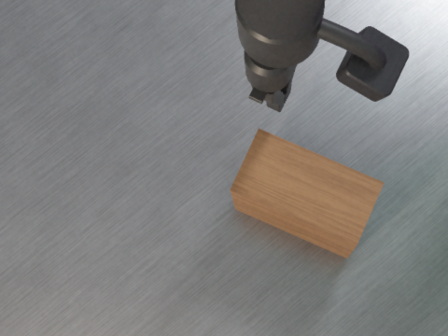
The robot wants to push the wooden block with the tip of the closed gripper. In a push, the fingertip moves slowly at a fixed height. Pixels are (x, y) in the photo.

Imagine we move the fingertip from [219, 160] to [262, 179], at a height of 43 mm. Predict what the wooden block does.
It slides along with almost no turn.
